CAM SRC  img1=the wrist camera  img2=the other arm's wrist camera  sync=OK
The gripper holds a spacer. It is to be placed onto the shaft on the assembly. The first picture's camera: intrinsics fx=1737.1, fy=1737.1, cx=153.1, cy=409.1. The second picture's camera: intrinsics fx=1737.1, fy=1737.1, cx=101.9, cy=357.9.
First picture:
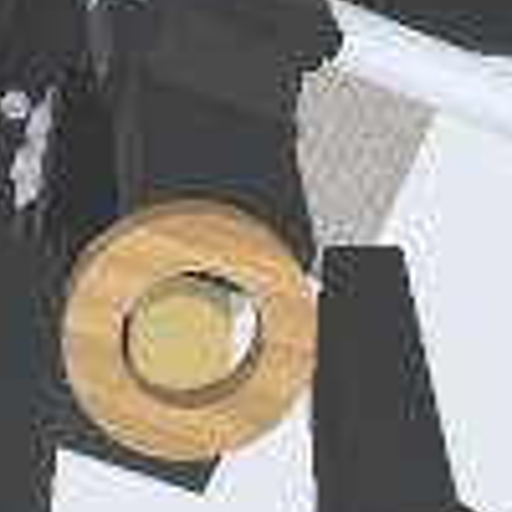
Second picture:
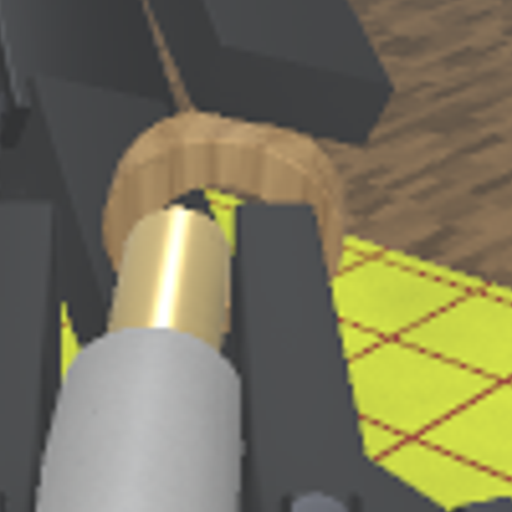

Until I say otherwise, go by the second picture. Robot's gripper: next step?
Swing the spacer's rear end 7.0° away from the camera, pivoting on its leading end. Shift the spacer 4.6 mm left. Then slide it straight on.
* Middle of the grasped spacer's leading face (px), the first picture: (185,322)
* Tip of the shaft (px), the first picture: (181,345)
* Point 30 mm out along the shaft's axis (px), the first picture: (177,445)
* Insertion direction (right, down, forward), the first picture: [0.03, -0.36, 0.93]
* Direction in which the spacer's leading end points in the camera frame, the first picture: [-0.10, -0.36, 0.93]
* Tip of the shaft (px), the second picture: (178,255)
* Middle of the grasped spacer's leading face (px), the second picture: (221,241)
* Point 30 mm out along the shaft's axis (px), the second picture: (199,131)
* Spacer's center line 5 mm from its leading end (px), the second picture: (226,215)
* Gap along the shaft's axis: 5.7 mm
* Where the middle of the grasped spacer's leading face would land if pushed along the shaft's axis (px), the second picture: (218,267)
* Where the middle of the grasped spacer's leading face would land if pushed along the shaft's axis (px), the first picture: (185,306)
